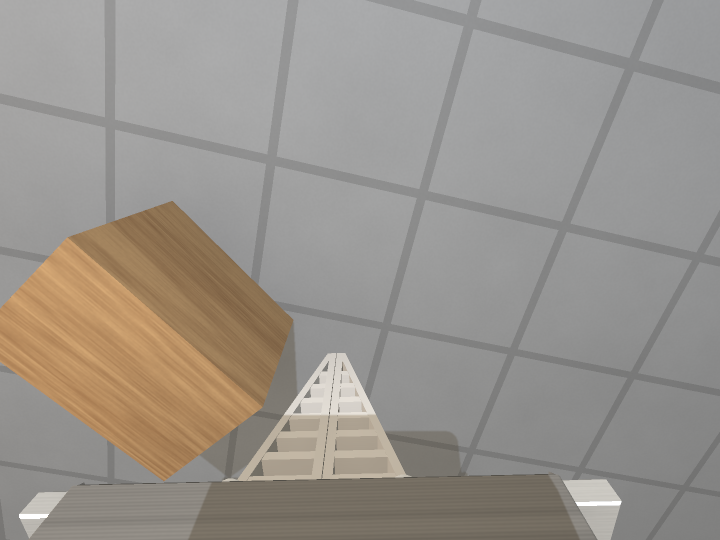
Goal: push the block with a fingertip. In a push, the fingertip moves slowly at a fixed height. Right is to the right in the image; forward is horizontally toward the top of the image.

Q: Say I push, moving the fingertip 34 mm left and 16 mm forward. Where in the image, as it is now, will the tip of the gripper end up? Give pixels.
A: (239, 326)

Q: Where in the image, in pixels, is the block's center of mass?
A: (168, 327)

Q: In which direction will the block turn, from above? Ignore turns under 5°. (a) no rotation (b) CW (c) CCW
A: a
